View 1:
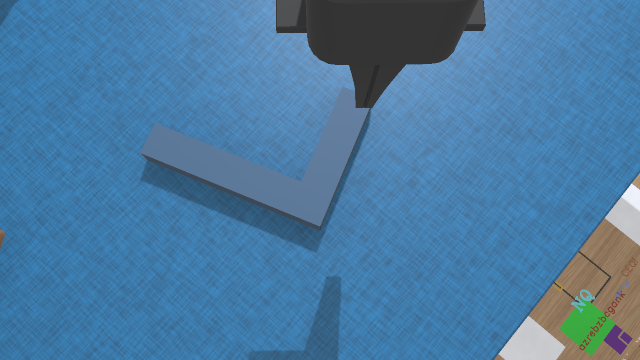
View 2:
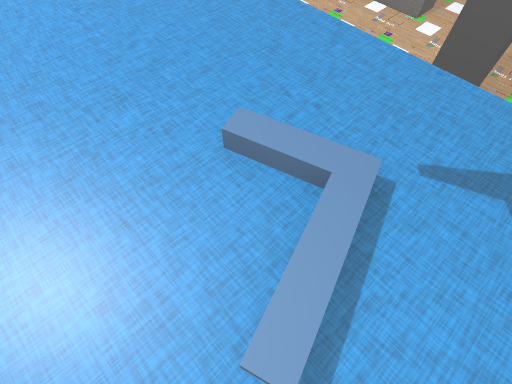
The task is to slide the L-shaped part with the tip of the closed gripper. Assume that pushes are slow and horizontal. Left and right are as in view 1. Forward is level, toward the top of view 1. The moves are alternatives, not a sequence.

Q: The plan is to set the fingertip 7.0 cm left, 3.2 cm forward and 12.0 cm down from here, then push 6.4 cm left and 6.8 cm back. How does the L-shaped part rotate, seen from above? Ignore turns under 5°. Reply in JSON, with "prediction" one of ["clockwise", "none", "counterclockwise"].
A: {"prediction": "counterclockwise"}

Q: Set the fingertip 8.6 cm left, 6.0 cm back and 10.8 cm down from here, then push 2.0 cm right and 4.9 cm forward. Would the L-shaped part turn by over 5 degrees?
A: No

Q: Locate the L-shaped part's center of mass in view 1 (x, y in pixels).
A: (273, 164)

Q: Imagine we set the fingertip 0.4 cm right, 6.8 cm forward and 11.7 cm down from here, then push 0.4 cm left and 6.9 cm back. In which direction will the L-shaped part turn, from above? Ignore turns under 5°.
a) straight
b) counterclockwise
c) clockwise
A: c

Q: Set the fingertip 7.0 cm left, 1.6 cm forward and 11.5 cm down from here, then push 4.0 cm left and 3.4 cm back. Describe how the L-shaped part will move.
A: It slides, and turns counterclockwise by about 15° (seen from above).

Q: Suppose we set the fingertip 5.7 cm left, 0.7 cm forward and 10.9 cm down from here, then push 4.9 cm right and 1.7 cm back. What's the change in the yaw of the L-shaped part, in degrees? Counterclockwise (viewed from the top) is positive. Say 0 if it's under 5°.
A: -7

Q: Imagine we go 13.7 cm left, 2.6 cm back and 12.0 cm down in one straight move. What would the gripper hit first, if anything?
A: The L-shaped part

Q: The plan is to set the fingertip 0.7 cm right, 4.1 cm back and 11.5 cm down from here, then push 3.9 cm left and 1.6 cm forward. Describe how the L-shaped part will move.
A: It slides along with almost no turn.

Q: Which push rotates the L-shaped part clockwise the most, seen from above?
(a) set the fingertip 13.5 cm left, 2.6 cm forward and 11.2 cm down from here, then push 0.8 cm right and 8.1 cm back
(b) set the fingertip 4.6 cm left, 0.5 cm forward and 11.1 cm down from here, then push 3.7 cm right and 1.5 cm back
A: (b)

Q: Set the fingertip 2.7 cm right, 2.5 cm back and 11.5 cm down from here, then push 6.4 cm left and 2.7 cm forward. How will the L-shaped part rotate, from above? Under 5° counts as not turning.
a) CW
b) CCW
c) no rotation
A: b
